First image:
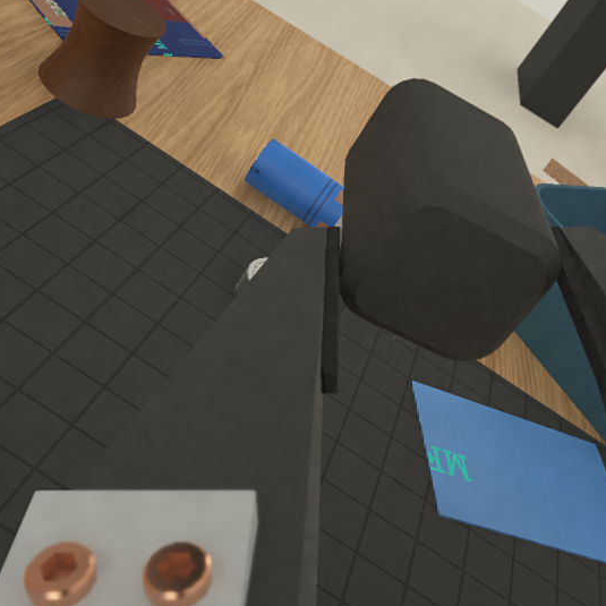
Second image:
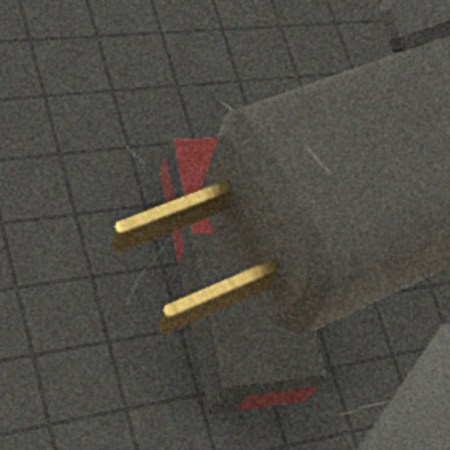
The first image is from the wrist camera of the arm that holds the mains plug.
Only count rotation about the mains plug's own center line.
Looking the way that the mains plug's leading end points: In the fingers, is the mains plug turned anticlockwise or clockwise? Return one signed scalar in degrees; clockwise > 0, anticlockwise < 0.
30.2
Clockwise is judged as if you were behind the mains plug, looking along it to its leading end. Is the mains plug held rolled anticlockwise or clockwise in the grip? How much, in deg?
Clockwise, 30.2°
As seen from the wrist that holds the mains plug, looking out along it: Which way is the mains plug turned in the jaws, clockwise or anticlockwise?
Clockwise
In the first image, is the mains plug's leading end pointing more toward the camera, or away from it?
Away
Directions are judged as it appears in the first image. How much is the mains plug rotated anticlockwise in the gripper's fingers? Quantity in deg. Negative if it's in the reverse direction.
-30.2
